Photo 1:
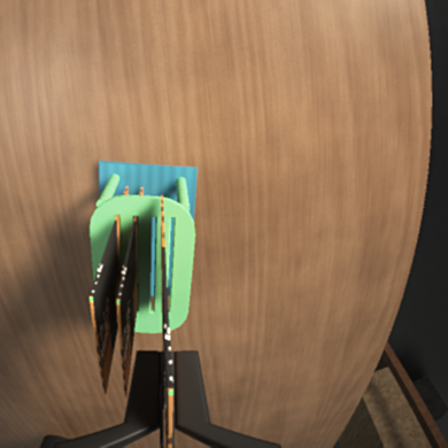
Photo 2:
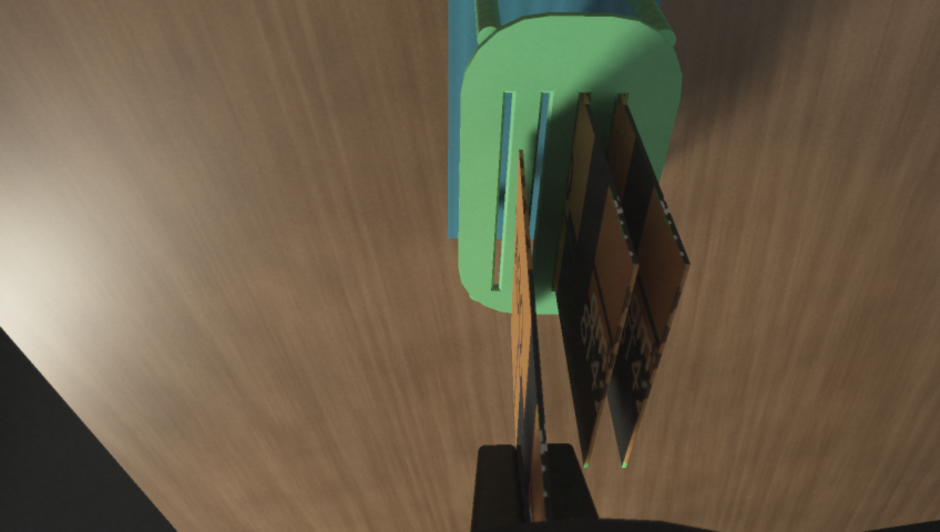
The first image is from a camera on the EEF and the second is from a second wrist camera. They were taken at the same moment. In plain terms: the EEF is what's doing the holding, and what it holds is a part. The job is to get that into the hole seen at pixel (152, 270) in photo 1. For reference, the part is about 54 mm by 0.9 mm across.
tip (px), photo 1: (162, 252)
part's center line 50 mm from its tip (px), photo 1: (164, 339)
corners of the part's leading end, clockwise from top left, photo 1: (160, 199), (163, 199), (163, 296), (161, 296)
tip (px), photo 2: (516, 246)
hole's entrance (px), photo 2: (535, 203)
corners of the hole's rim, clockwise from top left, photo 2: (543, 97), (550, 98), (529, 287), (523, 287)
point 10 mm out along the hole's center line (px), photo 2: (539, 230)
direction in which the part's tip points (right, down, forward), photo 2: [0.02, -0.66, 0.75]
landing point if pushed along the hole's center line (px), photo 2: (515, 241)
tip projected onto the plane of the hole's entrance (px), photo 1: (162, 250)
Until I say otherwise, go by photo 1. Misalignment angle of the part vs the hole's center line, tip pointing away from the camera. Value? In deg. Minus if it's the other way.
0
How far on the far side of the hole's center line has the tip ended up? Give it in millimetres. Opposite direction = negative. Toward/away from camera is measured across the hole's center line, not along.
-11.4
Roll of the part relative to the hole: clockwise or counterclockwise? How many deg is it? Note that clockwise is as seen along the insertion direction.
counterclockwise, 2 degrees
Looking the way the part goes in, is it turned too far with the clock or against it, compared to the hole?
Against it
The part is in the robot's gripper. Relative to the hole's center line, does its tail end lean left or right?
right
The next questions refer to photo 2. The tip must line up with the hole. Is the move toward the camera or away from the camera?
toward
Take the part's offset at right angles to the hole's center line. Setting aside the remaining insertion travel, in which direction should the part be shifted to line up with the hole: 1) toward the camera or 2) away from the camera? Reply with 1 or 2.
1
